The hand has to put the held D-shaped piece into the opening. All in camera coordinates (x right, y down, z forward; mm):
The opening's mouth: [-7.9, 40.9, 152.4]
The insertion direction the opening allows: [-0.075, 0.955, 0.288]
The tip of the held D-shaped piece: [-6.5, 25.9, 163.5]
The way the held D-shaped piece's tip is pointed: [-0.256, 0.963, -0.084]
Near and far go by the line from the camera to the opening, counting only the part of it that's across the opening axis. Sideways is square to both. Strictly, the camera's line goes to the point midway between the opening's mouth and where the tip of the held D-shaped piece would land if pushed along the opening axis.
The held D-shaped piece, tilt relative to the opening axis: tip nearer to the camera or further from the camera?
nearer

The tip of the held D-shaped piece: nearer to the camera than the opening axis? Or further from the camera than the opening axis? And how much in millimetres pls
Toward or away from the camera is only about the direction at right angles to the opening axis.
further, 14.9 mm

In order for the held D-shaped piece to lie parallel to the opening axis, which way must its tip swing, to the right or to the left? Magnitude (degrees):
right, 11°

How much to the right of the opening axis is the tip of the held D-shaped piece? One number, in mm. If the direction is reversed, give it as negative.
+0.7
